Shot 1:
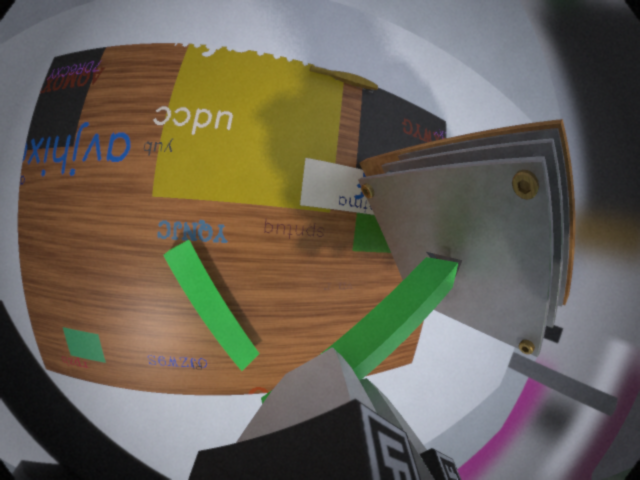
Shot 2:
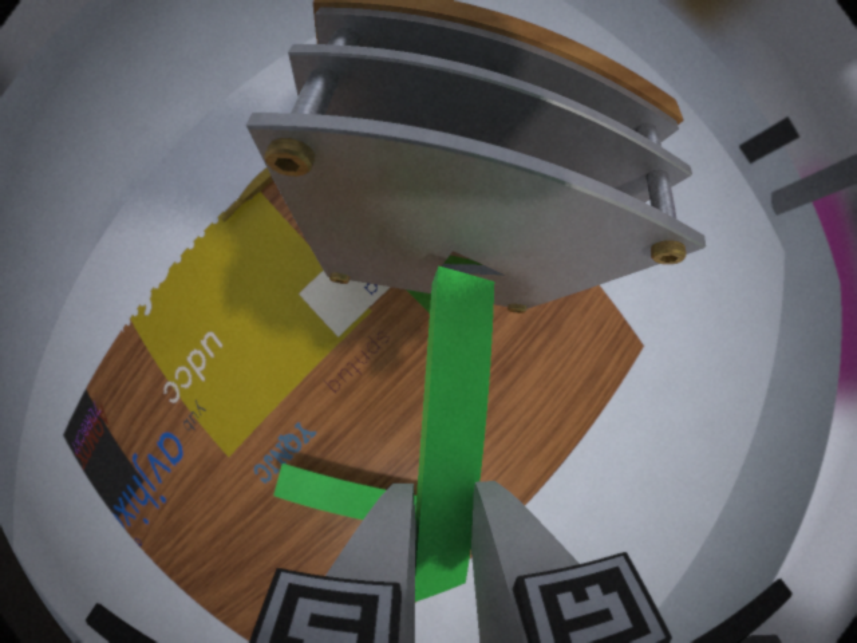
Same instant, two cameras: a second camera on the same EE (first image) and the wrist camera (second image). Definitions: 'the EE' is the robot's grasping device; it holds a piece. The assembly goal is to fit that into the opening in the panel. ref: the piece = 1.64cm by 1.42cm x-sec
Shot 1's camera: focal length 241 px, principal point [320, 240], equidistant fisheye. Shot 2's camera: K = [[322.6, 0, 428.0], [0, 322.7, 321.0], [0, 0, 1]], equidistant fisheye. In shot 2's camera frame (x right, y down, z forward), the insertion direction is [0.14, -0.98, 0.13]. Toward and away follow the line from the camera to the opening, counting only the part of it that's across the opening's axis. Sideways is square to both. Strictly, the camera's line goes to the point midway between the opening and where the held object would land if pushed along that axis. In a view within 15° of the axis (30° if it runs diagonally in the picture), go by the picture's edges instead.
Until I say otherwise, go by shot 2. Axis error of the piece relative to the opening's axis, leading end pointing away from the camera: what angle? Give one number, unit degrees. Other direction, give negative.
-1

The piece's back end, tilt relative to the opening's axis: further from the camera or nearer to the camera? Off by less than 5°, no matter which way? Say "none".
none

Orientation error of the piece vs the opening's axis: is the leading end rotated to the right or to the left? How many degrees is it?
4° left

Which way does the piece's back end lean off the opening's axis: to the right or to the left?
Right

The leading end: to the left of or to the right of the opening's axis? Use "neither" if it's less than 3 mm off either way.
neither

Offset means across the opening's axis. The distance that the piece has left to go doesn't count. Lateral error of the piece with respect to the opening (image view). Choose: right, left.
Left

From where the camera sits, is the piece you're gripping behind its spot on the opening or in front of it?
In front

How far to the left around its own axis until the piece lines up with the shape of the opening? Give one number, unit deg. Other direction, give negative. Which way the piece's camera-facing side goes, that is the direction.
-5

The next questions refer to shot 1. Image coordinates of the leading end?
[445, 269]

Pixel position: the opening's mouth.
[446, 266]

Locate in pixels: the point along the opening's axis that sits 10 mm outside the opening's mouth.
[430, 282]

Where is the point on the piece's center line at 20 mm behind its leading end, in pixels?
[410, 307]

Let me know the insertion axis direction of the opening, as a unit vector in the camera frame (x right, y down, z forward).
[0.80, -0.55, 0.25]

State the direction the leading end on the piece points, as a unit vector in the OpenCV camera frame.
[0.77, -0.60, 0.23]

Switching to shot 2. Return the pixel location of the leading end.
[455, 277]

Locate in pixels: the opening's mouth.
[465, 267]

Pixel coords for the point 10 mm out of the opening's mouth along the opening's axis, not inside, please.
[460, 306]

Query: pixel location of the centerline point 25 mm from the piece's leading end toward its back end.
[448, 386]

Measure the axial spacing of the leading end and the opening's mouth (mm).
4.3

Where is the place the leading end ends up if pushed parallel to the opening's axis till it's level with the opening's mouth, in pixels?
[457, 260]

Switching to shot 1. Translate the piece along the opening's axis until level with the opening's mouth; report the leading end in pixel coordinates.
[451, 262]
